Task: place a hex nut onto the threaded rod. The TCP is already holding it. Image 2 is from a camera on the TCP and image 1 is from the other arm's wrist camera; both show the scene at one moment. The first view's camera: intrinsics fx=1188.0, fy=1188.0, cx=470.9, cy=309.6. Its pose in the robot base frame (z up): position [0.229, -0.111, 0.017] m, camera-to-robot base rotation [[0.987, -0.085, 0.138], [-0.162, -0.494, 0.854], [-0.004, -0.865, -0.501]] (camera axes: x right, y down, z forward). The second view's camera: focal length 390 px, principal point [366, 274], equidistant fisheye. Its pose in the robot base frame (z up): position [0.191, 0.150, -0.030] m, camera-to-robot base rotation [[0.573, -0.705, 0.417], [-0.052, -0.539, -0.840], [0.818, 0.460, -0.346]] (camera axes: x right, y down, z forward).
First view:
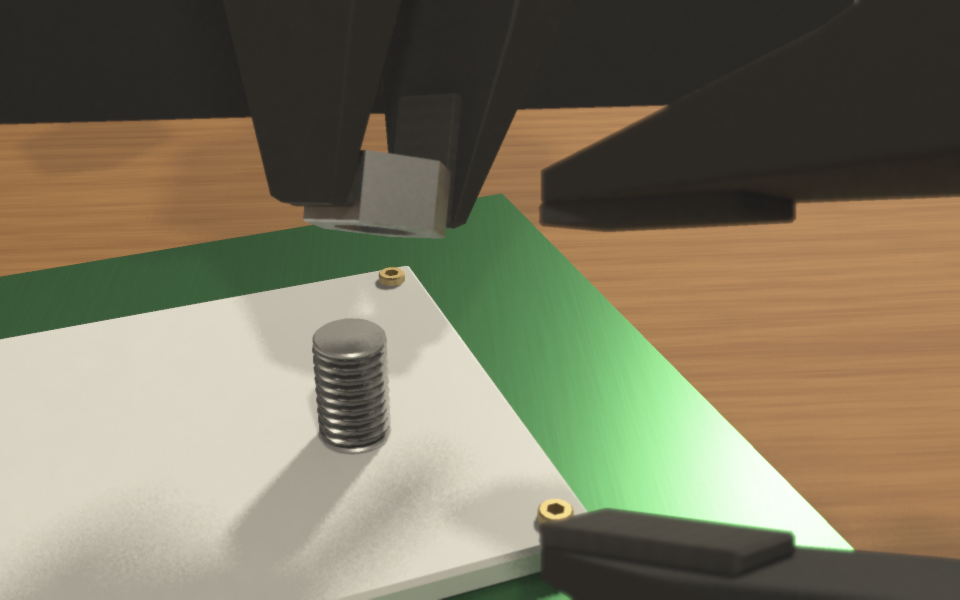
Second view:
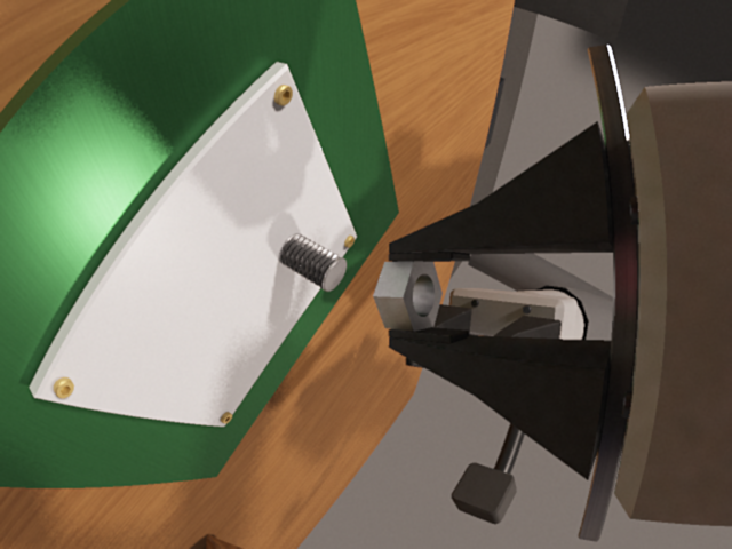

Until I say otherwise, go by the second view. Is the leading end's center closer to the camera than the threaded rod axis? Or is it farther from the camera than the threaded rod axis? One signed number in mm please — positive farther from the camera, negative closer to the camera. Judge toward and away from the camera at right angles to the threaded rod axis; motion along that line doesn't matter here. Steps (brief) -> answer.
The second view: leading end at [395, 294], threaded rod at [335, 275]
The first view: leading end at [375, 230], threaded rod at [349, 335]
Let g be the gap along the axis, d the offset away from the second view's camera, and s the offset downward in the second view
s ≈ -4.0 mm
In the second view it looks 18.1 mm out along the axis: 0.91 g + 0.41 d + 0.01 s = 18.1
In the first view it looks 15.4 mm out along the axis: 0.86 g - 0.46 d - 0.24 s = 15.4
Solving: g = 18.5 mm, d = 3.2 mm
So: 3.2
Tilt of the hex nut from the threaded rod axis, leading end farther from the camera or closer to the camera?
farther
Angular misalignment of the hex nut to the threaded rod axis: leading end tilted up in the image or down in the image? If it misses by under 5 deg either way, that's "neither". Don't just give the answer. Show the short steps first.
Leading end at [395, 294]
10 mm back along its center line: [423, 295]
If it were straight, that would be at [423, 310]
The difference has a component of 12.8 px up in the image
At about 3.46 px/mm, that's 12.8 / 3.46 = 3.7 mm
Its tail end leans asin(3.7 / 10) = 22° that way, so its leading end points down in the image
So: down
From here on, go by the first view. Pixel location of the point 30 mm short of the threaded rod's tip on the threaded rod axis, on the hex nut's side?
[337, 157]
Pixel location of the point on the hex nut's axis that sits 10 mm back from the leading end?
[381, 163]
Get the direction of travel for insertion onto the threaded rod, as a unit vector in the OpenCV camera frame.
[0.00, 0.87, 0.50]
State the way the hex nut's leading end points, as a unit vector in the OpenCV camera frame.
[-0.09, 1.00, -0.02]
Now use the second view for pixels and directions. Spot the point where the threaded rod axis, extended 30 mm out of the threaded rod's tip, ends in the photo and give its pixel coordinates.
[419, 324]
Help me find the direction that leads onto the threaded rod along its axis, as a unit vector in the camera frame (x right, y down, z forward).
[-0.82, -0.46, 0.35]
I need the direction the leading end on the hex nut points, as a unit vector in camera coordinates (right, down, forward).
[-0.77, 0.00, 0.63]
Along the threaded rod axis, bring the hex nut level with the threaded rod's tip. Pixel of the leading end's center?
[345, 266]
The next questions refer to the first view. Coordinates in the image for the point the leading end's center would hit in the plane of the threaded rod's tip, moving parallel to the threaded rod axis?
[380, 336]
